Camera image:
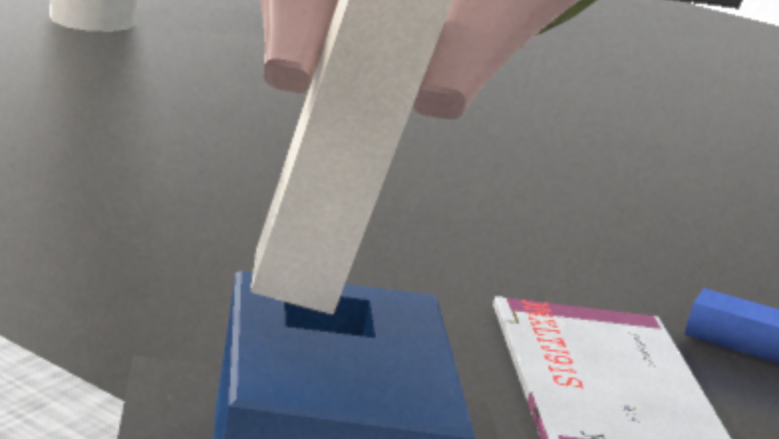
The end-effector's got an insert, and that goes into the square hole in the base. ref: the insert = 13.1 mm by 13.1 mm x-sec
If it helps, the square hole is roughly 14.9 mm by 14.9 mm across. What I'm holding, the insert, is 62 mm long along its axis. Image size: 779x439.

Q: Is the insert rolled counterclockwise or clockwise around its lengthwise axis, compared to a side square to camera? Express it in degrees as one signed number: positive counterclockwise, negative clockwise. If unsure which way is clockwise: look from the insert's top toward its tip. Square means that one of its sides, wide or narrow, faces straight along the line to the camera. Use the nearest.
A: 7
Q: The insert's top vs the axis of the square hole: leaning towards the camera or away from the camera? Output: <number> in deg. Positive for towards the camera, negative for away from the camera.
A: 6
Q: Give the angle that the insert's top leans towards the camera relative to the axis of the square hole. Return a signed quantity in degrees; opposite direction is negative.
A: 6
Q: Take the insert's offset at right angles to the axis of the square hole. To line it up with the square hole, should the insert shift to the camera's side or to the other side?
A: the other side
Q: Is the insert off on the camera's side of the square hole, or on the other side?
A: the camera's side
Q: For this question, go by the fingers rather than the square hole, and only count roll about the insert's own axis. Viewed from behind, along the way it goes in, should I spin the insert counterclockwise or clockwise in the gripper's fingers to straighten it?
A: clockwise
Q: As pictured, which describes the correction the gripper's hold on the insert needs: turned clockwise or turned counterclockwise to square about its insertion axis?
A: It needs to be turned clockwise.
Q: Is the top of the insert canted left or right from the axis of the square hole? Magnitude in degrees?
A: Right, 9°
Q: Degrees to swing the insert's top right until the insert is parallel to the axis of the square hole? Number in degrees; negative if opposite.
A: -9
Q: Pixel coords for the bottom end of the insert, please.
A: (293, 281)
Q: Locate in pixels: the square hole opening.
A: (328, 312)
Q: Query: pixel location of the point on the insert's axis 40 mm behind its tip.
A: (375, 49)
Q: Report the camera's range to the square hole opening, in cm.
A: 23.0 cm
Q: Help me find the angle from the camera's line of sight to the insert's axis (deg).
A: 60°
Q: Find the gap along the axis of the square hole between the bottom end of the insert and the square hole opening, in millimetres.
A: 10.7 mm
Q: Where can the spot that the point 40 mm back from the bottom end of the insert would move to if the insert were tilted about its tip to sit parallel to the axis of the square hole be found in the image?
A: (335, 32)
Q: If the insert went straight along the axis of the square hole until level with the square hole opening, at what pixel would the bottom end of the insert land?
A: (283, 341)
